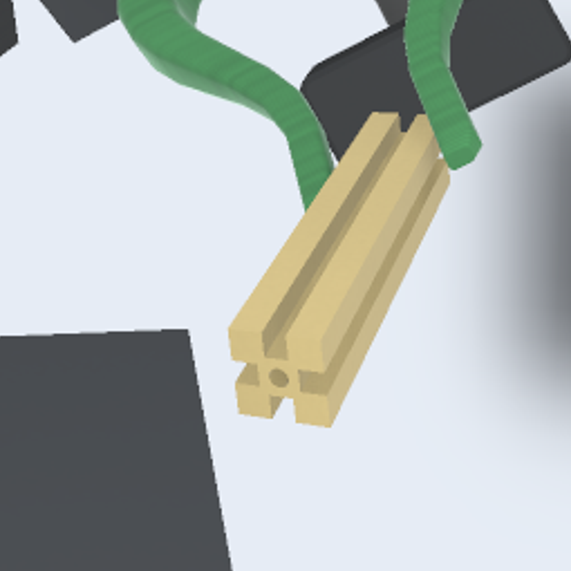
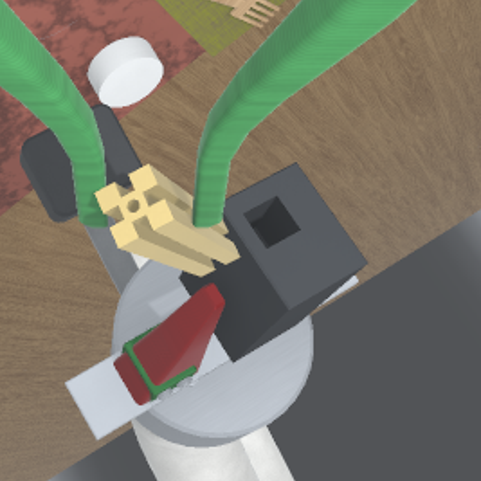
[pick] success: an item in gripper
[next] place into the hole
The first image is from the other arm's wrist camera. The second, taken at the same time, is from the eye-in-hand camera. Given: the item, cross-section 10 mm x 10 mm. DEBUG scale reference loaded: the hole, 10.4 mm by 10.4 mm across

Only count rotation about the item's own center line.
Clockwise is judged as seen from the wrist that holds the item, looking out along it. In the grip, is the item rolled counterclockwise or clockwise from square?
Counterclockwise
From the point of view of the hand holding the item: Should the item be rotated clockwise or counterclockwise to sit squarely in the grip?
Clockwise
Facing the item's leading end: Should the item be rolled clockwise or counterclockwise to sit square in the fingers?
Counterclockwise
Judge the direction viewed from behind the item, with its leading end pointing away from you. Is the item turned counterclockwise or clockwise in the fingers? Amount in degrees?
24 degrees counterclockwise
